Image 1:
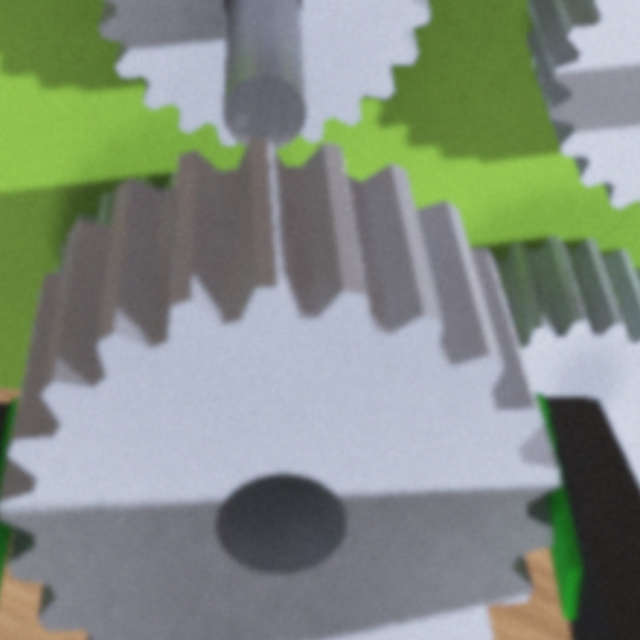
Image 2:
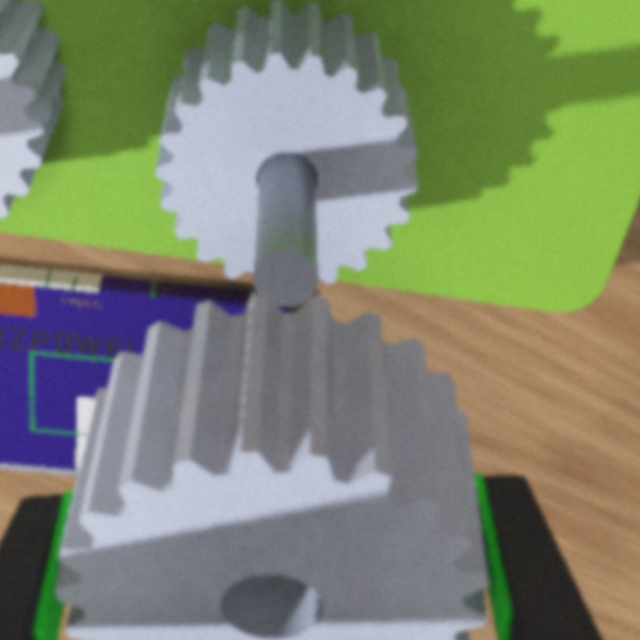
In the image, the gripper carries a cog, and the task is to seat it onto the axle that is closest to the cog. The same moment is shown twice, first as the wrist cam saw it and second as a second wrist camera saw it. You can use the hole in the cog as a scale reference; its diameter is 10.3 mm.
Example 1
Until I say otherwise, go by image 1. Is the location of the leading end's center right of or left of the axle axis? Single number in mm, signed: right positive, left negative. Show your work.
Leading end at [271, 352], axle at [264, 113]
Gap along the axis ≈ 40.3 mm
Pushed straight on, it lands at [268, 138]
Its miss has a component of 3.4 px right
Scale that way ≈ 8.84 px/mm
Offset = 3.4 / 8.84 = 0.4 mm
So: 0.4
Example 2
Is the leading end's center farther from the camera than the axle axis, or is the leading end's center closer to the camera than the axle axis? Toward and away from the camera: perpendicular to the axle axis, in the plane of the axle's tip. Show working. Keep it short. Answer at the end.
Image 1: leading end at [271, 352], axle at [264, 113]
Image 2: leading end at [279, 444], axle at [285, 279]
Let g be the gap along the axis, d the offset away from image 1's camera, and s the offset to the right in image 1
s ≈ 0.4 mm
In image 1 it looks 21.7 mm out along the axis: 0.47 g + 0.88 d = 21.7
In image 2 it looks 19.0 mm out along the axis: 0.54 g - 0.84 d + 0.05 s = 19.0
Solving: g = 40.1 mm, d = 3.2 mm
So: farther
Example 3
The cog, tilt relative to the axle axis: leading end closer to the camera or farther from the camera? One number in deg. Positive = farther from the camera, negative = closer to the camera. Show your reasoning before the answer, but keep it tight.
Leading end at [271, 352]
20 mm back along its center line: [279, 493]
If it were straight, that would be at [273, 503]
The difference has a component of 9.4 px closer to the camera
At about 9.31 px/mm, that's 9.4 / 9.31 = 1.0 mm
Its tail end leans asin(1.0 / 20) = 3° that way, so its leading end points farther from the camera
So: 3
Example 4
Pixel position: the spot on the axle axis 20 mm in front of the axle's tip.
[265, 206]
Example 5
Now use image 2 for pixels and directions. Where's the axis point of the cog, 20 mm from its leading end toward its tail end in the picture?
[272, 578]
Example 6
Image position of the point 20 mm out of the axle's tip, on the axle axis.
[284, 361]
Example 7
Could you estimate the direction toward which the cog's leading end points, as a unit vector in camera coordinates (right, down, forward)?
[0.03, -0.65, 0.76]
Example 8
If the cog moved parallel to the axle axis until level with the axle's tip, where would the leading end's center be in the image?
[282, 260]
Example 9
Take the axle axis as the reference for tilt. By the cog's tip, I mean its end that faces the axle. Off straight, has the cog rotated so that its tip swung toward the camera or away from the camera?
Toward the camera
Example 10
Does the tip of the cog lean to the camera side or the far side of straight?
It leans to the camera side, by 3°.
